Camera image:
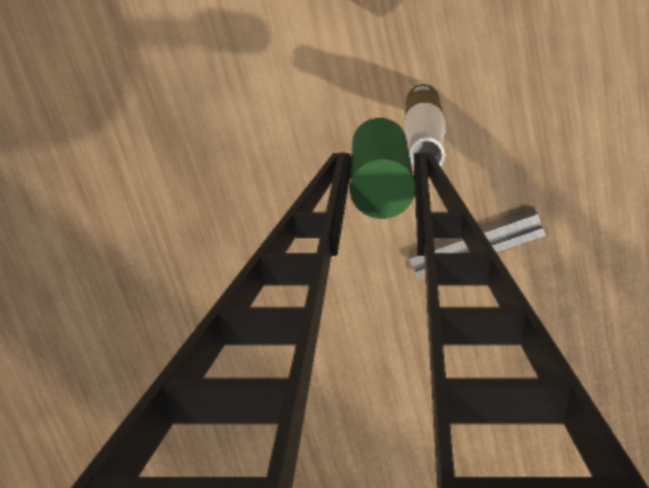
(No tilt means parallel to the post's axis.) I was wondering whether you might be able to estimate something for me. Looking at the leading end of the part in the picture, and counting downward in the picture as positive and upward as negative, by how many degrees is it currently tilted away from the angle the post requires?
-8°

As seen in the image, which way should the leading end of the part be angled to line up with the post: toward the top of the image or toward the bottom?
bottom

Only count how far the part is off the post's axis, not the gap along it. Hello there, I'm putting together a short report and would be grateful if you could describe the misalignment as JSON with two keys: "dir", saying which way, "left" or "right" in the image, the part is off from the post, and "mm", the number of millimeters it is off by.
{"dir": "left", "mm": 14}

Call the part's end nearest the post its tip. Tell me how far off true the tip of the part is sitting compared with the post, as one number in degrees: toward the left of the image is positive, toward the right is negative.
5°

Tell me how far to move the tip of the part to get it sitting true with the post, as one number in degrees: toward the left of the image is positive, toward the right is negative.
-5°

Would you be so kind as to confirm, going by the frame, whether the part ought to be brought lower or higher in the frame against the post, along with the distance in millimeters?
Lower, 7 mm
